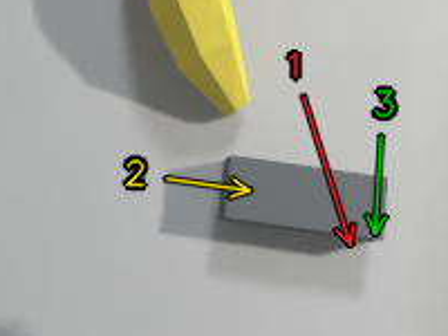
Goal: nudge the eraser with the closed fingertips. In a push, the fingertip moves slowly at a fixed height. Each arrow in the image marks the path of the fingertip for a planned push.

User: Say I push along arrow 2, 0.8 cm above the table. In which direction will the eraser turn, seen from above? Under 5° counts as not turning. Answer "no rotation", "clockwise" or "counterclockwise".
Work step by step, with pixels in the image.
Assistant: The push goes from (166, 178) to (249, 190).
In the image, it goes mostly right.
The center of mass is at (301, 198).
The push's line passes through the center of mass.
Pushing right, through the center of mass, slides it with almost no turn.
Answer: no rotation
